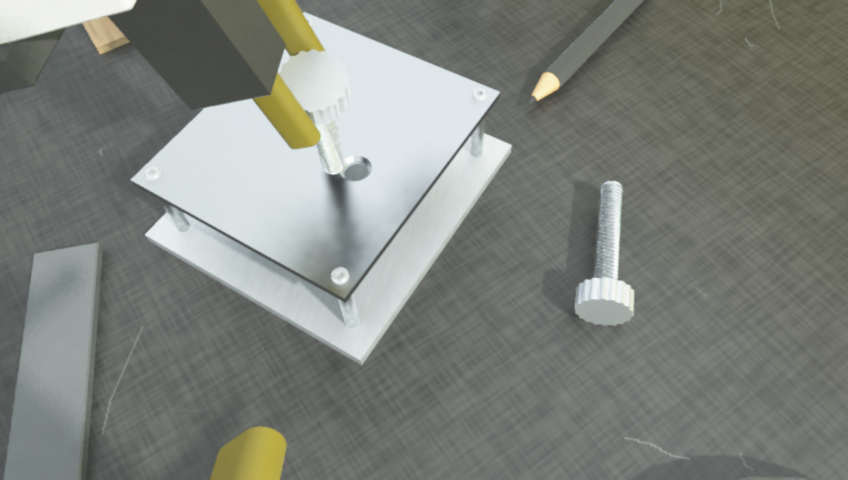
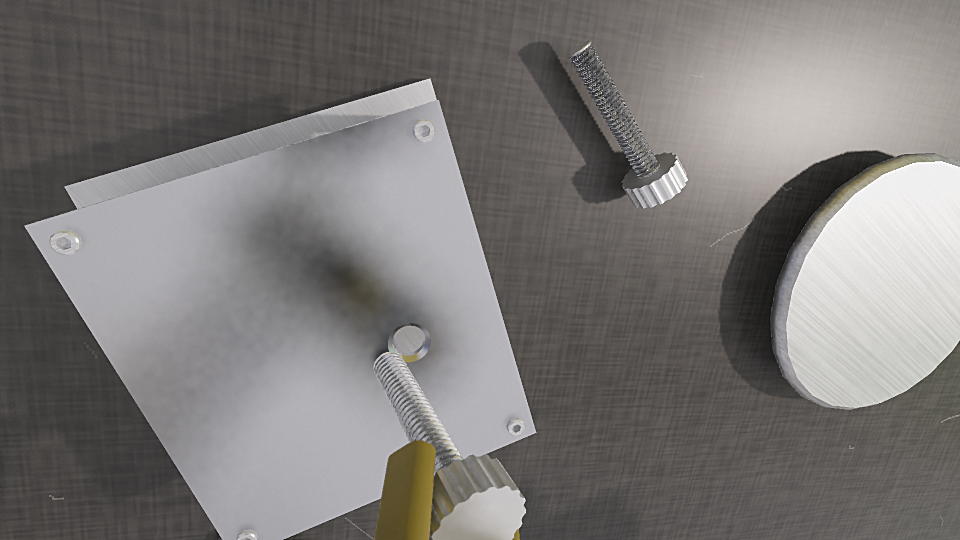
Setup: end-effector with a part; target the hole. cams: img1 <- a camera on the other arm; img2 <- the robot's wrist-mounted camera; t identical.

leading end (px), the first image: [333, 164]
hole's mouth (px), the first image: [355, 168]
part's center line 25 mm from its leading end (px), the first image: [324, 129]
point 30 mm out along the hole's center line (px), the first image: [344, 106]
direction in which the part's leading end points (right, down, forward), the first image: [-0.02, 0.32, 0.95]
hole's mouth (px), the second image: [409, 342]
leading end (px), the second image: [387, 363]
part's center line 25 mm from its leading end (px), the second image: [422, 425]
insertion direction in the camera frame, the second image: [-0.26, -0.29, 0.92]
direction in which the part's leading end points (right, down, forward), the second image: [-0.45, -0.38, 0.80]
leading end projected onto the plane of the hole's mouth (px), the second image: [387, 362]
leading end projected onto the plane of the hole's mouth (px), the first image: [333, 166]

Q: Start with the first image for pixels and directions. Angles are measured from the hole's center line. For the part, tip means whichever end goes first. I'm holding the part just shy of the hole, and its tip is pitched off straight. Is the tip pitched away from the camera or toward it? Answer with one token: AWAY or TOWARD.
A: AWAY

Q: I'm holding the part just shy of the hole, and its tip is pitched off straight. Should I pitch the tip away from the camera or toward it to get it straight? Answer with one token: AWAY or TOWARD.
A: TOWARD

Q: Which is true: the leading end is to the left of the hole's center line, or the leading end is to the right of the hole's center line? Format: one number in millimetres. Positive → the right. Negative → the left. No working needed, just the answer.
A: -7.1

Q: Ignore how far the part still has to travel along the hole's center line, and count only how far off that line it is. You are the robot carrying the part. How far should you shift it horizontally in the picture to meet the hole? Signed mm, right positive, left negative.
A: +7.1 mm

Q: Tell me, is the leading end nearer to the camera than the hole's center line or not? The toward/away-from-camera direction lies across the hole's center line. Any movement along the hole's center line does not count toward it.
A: no
